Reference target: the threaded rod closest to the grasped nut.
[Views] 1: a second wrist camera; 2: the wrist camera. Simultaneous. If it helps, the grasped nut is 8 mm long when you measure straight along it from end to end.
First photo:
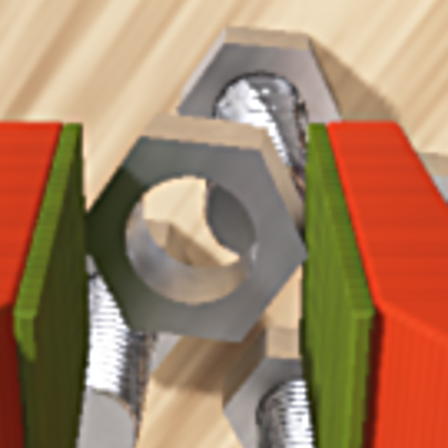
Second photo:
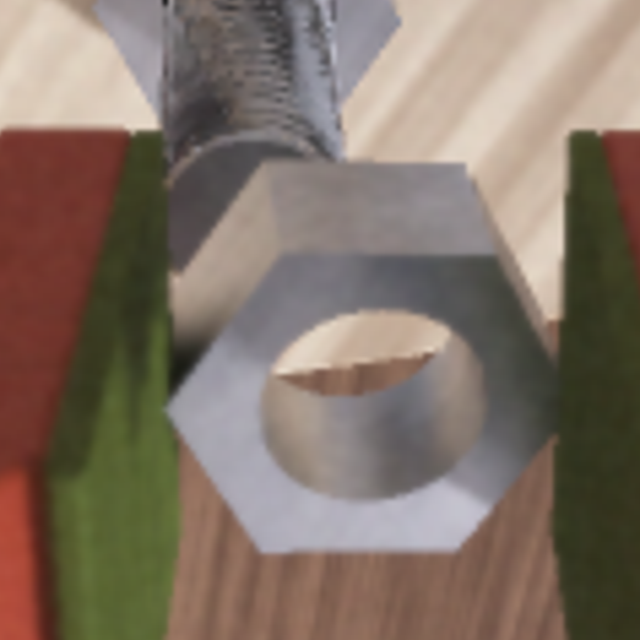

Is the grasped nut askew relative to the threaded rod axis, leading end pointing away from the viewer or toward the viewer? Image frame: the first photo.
Away

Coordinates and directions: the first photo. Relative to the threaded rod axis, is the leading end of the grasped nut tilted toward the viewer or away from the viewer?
Away

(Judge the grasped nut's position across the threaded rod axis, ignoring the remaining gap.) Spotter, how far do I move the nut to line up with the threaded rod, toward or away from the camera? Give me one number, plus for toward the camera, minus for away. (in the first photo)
-1.6 mm

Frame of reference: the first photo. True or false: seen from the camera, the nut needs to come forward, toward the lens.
False

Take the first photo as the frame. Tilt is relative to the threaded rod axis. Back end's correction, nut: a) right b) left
a

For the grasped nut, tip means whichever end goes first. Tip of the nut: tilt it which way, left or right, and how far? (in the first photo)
4.2° to the left
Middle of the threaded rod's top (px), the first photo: (257, 211)
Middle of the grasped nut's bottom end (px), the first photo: (203, 210)
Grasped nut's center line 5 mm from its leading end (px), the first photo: (196, 228)
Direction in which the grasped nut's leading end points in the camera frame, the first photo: [0.11, -0.33, 0.94]
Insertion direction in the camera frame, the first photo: [0.04, -0.40, 0.92]
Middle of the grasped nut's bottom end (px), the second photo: (351, 307)
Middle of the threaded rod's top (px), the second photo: (253, 225)
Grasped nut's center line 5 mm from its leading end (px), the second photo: (364, 365)
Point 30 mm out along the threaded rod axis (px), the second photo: (263, 578)
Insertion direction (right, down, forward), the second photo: [-0.07, -0.50, 0.86]
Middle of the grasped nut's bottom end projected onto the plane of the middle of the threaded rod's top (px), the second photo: (346, 258)
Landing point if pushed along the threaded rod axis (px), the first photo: (206, 189)

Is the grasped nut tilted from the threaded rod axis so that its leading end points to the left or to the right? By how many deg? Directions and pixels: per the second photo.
Left, 3.8 deg

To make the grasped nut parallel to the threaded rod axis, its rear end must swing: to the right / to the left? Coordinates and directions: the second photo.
Left
